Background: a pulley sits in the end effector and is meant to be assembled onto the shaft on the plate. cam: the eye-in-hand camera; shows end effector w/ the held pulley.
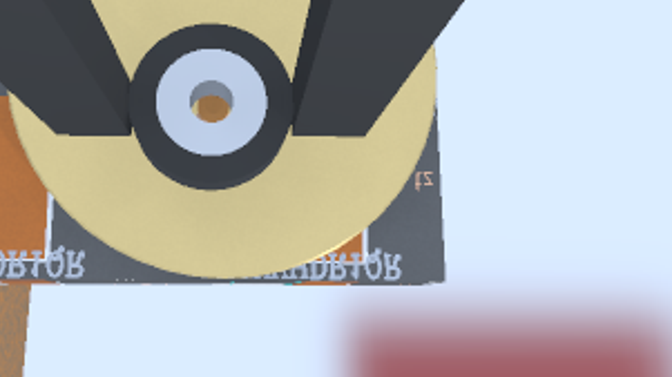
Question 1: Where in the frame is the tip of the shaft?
[213, 104]

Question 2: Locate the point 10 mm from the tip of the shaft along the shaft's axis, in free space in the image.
[215, 88]

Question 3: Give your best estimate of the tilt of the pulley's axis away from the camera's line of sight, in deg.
14.9

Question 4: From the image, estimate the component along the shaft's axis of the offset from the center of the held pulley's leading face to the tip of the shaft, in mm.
0.8

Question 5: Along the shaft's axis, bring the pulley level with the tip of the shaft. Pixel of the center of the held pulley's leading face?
[211, 116]

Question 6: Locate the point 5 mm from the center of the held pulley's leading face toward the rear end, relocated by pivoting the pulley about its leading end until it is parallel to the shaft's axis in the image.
[212, 107]

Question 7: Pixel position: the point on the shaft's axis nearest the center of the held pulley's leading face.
[213, 103]

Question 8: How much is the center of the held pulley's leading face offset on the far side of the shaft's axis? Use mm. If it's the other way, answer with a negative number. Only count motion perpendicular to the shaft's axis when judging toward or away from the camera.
-2.2
